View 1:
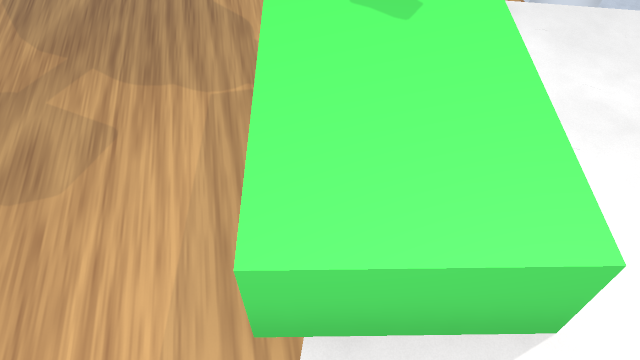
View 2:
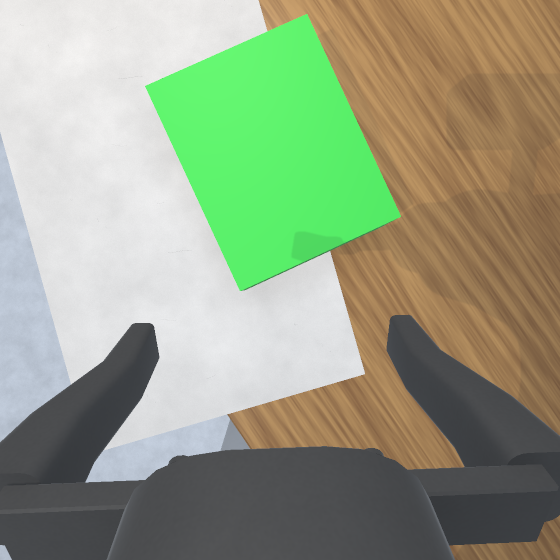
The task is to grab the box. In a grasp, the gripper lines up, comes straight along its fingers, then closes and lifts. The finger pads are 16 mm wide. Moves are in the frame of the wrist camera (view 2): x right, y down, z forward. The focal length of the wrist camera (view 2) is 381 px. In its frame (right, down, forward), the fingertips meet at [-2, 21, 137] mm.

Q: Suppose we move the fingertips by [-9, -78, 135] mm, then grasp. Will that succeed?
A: No.

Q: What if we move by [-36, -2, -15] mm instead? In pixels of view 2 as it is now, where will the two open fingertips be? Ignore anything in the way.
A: [27, 341] and [288, 333]

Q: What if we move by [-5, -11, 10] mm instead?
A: [151, 310] and [367, 303]
